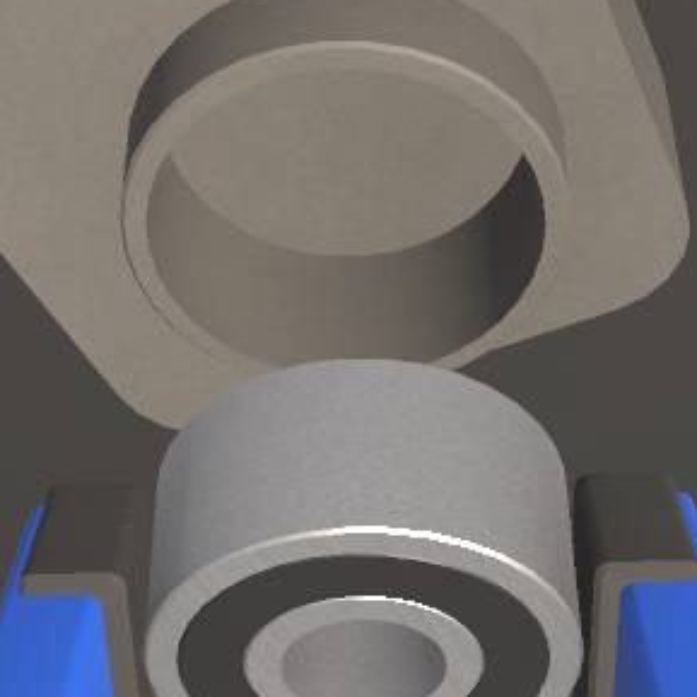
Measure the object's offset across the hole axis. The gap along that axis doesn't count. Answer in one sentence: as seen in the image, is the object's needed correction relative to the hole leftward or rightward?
Its needed correction is leftward.
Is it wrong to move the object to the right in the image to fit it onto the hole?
Yes
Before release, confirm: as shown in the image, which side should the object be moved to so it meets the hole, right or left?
Left
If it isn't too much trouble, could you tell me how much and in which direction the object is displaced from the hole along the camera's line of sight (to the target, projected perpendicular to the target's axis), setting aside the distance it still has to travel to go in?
9.4 mm away from the camera
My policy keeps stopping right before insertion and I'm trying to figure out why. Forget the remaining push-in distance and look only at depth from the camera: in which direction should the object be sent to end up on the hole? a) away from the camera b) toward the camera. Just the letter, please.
b
